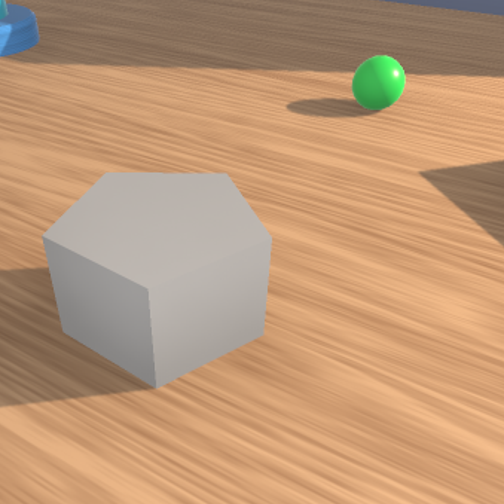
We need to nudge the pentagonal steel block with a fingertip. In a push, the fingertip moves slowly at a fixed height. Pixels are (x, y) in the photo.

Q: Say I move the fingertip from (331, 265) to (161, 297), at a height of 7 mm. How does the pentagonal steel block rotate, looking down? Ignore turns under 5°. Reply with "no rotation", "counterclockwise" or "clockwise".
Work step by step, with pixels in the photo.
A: In the photo, it goes mostly left.
The center of mass is at (162, 267). Projected to the push's height, it's at (164, 298).
The push's line passes through the center of mass.
Pushing left, through the center of mass, slides it with almost no turn.
Answer: no rotation
